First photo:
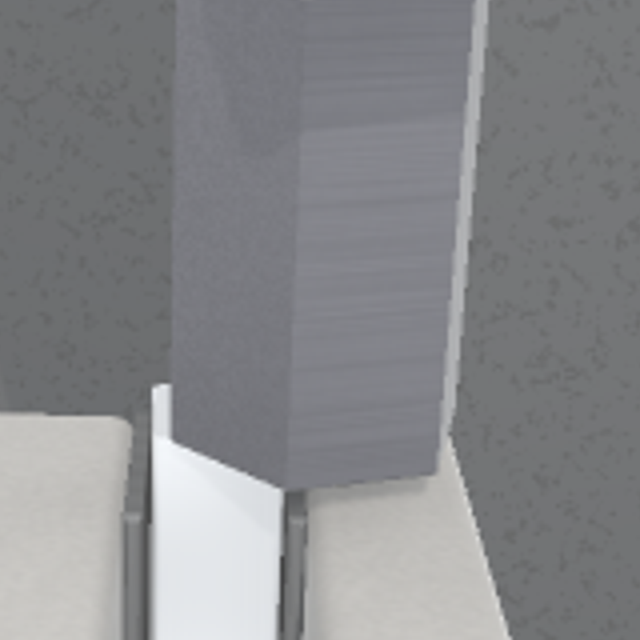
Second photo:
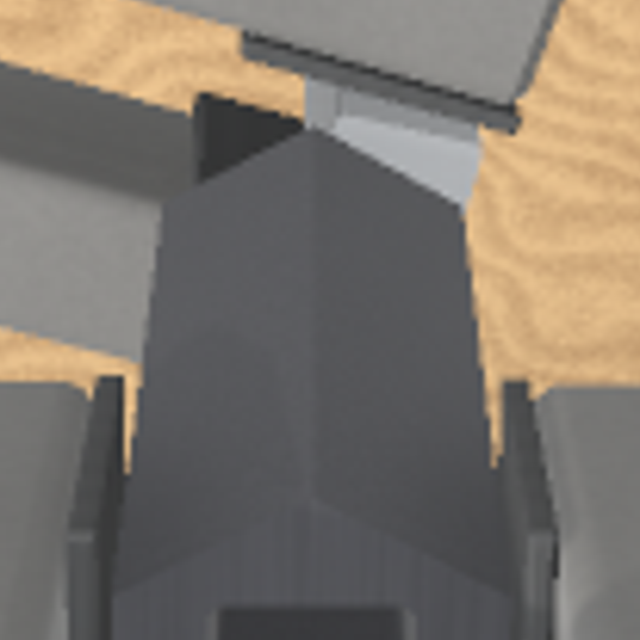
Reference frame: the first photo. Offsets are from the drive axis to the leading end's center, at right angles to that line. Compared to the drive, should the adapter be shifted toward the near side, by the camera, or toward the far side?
Toward the far side, 2.9 mm.
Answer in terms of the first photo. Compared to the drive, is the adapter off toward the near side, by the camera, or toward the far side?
Toward the near side, 2.9 mm.
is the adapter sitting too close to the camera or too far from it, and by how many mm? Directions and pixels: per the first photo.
too close to the camera, 2.9 mm
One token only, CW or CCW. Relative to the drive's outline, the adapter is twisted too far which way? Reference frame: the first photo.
CCW
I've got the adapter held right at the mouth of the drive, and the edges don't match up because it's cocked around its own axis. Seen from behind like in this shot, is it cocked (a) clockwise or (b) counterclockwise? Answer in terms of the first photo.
b
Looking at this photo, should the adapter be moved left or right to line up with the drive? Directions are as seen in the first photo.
It should be moved left.
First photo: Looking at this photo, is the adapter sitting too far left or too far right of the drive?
It's sitting too far right.
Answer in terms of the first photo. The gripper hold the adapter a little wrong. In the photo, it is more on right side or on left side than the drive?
Right side
